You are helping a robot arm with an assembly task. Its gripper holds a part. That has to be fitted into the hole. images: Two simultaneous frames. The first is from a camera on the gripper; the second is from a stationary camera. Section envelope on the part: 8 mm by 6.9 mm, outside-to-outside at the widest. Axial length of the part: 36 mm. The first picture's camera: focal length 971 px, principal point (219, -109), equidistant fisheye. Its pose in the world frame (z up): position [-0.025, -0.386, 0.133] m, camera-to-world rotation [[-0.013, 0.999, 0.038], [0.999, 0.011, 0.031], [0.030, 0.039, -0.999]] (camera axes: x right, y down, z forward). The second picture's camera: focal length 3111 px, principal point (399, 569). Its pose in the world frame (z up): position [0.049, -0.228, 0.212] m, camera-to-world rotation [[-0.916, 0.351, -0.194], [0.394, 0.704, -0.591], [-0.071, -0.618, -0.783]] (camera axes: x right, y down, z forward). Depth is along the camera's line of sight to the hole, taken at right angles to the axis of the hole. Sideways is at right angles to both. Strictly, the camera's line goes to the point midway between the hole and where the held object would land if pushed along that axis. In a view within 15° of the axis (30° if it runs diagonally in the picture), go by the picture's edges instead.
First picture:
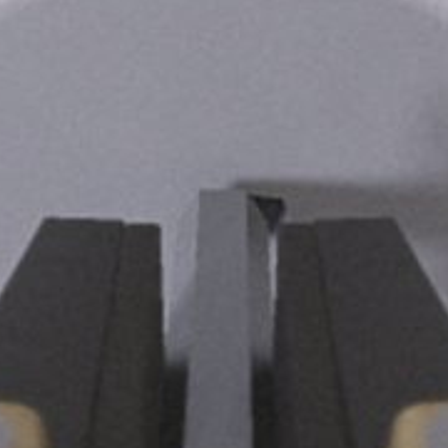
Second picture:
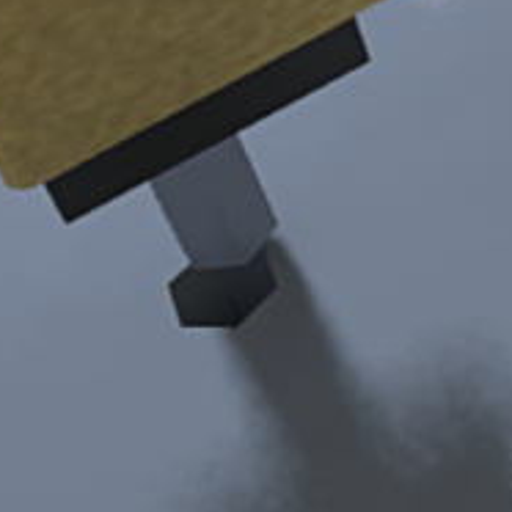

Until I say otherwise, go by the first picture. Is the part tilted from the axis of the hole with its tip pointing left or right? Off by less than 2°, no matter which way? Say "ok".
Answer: ok
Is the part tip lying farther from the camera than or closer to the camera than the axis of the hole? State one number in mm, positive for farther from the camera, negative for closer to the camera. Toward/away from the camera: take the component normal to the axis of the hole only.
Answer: -2
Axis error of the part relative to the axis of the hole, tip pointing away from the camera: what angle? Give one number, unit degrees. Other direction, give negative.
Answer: 0
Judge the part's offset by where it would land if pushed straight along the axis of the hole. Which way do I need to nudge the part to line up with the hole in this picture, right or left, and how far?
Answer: Right, 3 mm
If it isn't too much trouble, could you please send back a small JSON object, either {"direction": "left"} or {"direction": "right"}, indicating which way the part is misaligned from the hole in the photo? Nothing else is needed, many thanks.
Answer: {"direction": "left"}
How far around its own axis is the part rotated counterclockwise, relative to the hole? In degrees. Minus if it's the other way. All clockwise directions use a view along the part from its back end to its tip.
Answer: 9
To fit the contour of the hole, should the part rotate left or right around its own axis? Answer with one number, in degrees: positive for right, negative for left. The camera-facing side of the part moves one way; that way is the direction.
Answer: 9
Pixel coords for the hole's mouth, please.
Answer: (251, 229)
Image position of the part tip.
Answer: (222, 219)
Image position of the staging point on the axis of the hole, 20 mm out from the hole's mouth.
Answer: (259, 372)
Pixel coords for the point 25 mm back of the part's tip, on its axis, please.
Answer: (219, 412)
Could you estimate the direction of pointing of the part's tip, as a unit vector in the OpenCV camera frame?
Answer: [0.01, -0.23, 0.97]
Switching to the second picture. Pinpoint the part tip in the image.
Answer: (228, 234)
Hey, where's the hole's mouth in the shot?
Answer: (222, 286)
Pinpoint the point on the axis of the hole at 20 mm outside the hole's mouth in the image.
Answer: (130, 100)
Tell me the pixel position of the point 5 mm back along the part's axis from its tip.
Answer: (206, 189)
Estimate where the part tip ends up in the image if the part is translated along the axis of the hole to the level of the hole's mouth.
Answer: (235, 249)
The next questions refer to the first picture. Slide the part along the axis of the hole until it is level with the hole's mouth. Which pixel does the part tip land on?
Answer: (222, 209)
